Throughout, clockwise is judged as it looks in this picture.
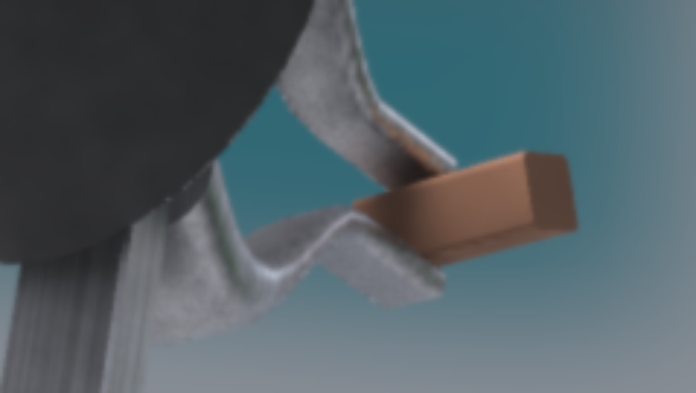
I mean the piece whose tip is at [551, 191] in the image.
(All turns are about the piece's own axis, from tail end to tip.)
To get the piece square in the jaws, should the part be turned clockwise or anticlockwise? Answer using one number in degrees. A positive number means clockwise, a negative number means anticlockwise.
23

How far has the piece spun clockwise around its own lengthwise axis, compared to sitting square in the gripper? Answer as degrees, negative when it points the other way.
-23
